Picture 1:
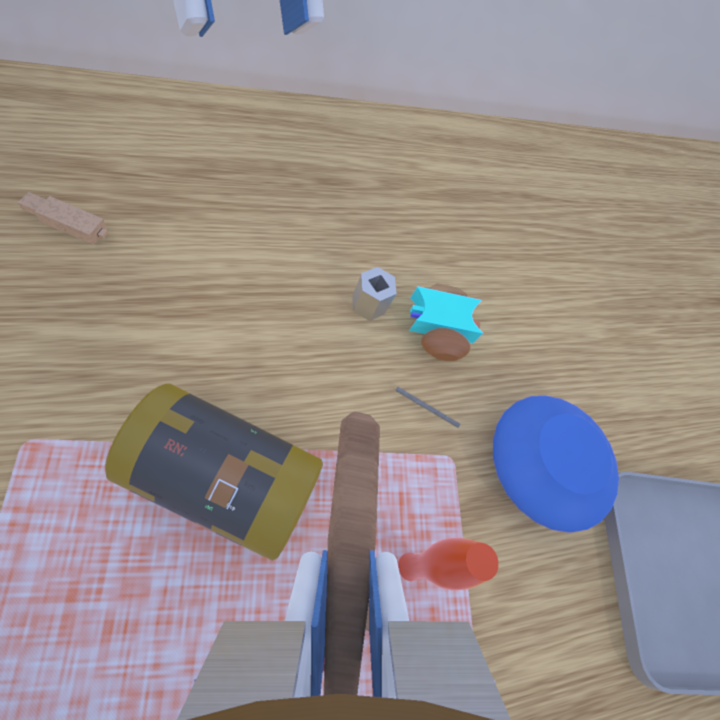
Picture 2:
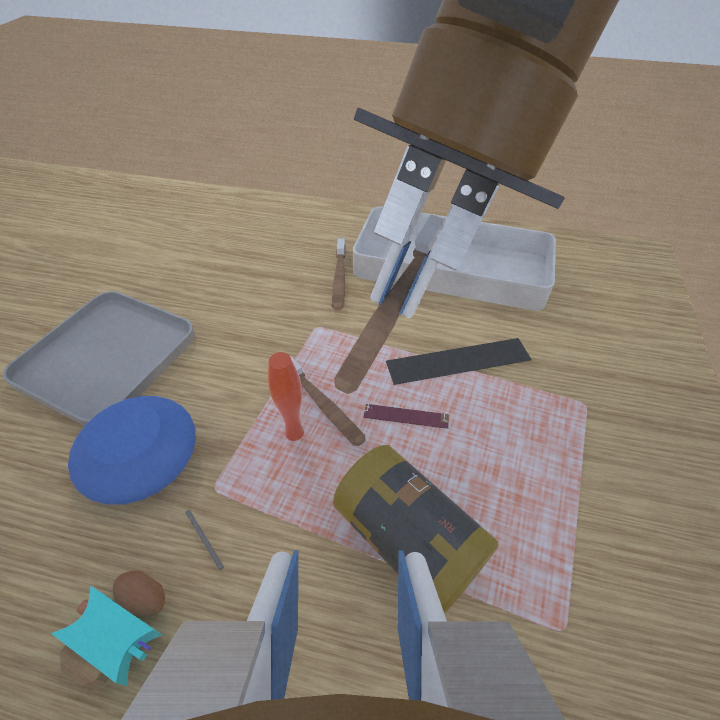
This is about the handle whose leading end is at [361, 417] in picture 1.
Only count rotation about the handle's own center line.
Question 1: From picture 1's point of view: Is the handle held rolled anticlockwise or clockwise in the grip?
clockwise
